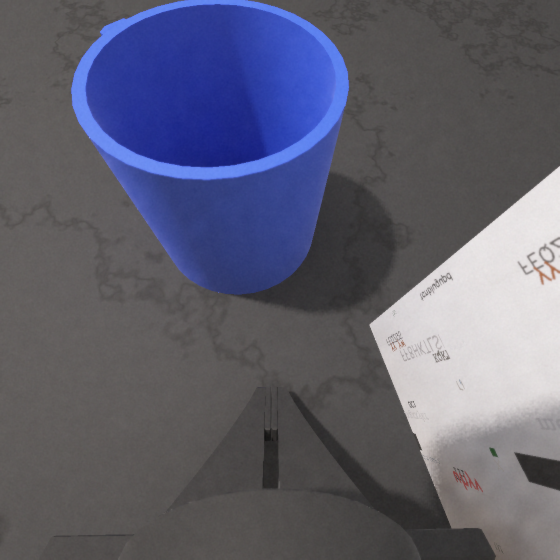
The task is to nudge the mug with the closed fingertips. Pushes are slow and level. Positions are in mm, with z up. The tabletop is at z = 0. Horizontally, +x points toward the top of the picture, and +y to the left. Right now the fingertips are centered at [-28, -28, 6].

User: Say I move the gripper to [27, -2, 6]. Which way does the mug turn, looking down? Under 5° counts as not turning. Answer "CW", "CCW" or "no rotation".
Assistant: CW
